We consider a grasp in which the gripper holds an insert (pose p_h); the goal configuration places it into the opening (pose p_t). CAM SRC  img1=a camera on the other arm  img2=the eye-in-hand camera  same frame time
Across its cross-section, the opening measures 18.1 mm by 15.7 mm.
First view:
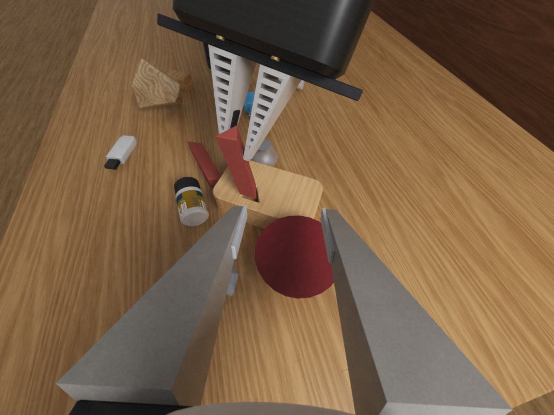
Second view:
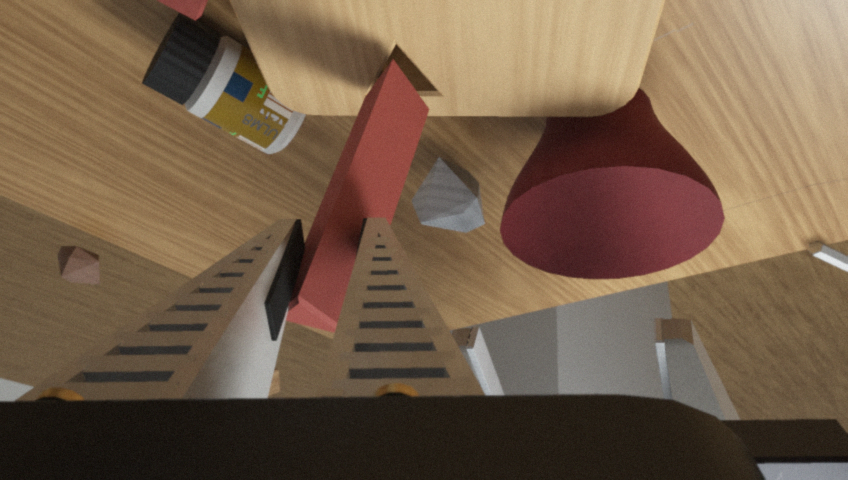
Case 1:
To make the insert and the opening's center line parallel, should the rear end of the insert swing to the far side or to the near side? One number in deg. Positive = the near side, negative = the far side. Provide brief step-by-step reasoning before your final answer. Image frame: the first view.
If it were straight, the insert would be seen about 37° from end-on
It's seen about 42° from end-on
Its rear end leans 42 - 37 = 5° to the far side, so its tip points to the near side
Answer: 5
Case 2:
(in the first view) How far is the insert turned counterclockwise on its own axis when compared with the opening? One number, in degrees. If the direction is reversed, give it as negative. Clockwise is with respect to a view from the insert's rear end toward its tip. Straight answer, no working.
-5
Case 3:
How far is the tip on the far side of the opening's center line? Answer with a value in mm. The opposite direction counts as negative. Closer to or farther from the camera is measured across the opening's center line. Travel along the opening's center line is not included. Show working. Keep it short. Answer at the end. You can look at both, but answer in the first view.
The first view: tip at [250, 192], opening at [252, 194]
The second view: tip at [396, 86], opening at [401, 78]
Let g be the gap along the axis, d the offset away from the first view's camera, and s the offset to the right in the first view
s ≈ -0.8 mm
In the first view it looks 1.7 mm out along the axis: 0.6 g + 0.8 d = 1.7
In the second view it looks 2.1 mm out along the axis: 0.7 g - 0.51 d - 0.49 s = 2.1
Solving: g = 2.6 mm, d = 0.2 mm
Answer: 0.2
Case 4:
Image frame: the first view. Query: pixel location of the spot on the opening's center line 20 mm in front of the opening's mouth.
[250, 180]
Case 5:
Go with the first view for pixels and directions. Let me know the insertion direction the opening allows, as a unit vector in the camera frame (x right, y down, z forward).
[-0.02, 0.55, 0.83]
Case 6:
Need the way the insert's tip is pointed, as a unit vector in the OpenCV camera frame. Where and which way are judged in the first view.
[0.14, 0.58, 0.80]
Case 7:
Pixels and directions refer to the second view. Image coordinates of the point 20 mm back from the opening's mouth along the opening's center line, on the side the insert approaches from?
[391, 138]
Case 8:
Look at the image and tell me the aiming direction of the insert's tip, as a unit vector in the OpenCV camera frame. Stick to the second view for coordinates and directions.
[0.26, -0.85, 0.46]
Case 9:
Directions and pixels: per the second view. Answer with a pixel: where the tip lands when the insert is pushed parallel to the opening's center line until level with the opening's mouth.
[397, 79]
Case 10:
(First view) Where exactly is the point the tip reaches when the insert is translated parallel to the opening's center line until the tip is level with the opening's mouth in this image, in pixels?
[251, 194]
